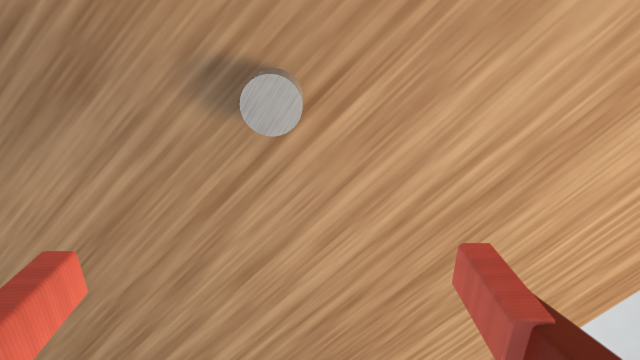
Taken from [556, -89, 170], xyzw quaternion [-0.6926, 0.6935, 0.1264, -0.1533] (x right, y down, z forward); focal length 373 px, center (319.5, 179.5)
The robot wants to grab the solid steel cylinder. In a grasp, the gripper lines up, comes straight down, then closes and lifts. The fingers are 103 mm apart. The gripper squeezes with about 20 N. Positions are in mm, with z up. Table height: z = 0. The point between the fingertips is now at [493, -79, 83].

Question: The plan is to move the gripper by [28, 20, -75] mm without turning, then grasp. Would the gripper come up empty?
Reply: No.

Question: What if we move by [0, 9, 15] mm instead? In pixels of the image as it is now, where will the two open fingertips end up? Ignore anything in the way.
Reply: [11, 311] and [441, 300]

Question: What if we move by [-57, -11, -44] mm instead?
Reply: [195, 316] and [424, 311]

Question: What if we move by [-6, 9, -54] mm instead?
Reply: [136, 204] and [383, 201]
